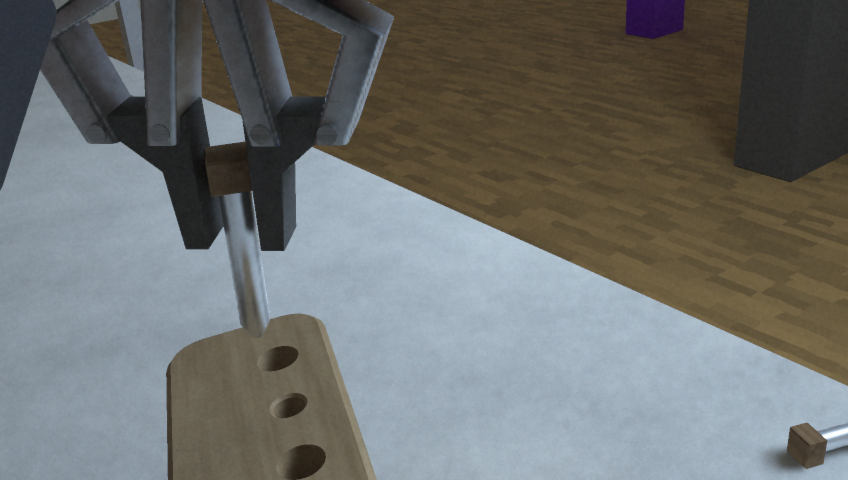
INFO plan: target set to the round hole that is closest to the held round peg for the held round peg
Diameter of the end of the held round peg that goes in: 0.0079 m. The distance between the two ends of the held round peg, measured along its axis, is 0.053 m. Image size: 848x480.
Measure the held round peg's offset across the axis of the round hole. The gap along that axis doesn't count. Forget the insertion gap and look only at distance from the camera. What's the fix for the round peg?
Move it toward the camera.
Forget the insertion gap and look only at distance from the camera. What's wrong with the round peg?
Too far from the camera.
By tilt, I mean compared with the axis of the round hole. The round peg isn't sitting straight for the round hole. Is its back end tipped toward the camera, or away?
Toward
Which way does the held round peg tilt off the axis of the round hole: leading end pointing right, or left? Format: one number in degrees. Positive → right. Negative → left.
-7
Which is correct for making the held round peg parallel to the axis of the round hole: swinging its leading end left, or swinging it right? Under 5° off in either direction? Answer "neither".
right
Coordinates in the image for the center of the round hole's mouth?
(288, 405)
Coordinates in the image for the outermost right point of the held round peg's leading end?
(262, 333)
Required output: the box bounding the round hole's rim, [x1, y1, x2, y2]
[272, 395, 304, 416]
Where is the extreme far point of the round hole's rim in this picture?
(285, 396)
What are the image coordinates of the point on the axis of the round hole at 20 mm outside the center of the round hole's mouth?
(270, 346)
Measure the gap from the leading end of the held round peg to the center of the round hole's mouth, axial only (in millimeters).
24.2
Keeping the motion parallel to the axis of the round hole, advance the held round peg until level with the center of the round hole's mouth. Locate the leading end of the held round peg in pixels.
(279, 406)
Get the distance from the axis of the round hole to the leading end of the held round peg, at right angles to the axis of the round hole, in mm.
2.5
